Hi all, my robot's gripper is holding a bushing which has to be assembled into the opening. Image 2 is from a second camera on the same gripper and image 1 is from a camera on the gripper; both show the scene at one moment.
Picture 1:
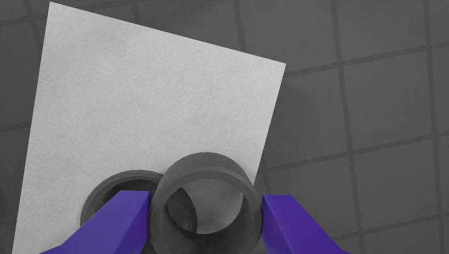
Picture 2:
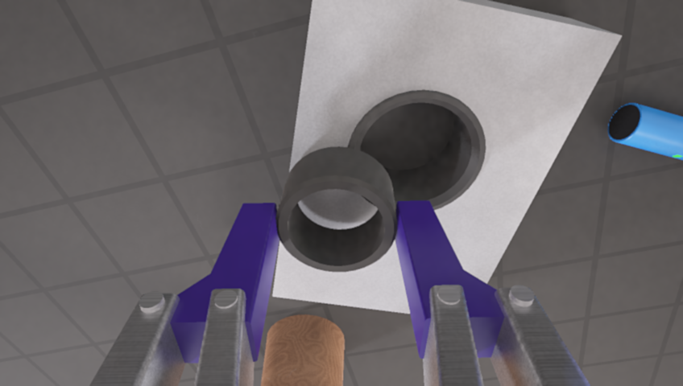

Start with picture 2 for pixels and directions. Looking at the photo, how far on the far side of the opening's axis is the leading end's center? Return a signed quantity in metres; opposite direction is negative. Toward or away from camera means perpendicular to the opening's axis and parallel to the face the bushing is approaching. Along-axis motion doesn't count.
0.008

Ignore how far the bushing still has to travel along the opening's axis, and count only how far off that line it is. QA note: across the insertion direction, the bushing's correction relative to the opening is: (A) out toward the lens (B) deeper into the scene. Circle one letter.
A

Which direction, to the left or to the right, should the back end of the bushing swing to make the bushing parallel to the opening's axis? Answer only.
Right

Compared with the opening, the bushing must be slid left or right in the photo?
Right

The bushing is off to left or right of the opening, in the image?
Left
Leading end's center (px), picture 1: [205, 198]
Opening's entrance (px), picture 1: [139, 226]
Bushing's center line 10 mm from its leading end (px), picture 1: [206, 211]
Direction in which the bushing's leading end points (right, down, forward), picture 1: [-0.10, -0.14, 0.98]
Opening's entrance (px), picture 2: [415, 159]
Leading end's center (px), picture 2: [338, 195]
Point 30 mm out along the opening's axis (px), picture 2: [435, 216]
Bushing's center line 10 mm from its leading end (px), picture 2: [337, 213]
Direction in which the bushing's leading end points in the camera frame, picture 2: [0.04, -0.54, 0.84]
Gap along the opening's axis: 0.001 m
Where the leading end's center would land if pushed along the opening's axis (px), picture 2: [338, 192]
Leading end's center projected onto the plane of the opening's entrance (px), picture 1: [205, 196]
